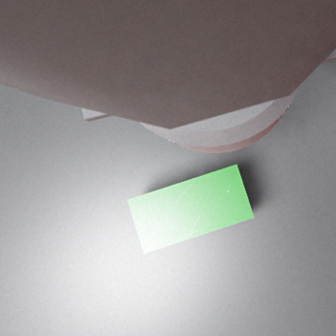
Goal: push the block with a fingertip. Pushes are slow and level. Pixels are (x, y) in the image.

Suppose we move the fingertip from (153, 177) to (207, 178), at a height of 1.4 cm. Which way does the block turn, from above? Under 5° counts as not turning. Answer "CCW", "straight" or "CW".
CW
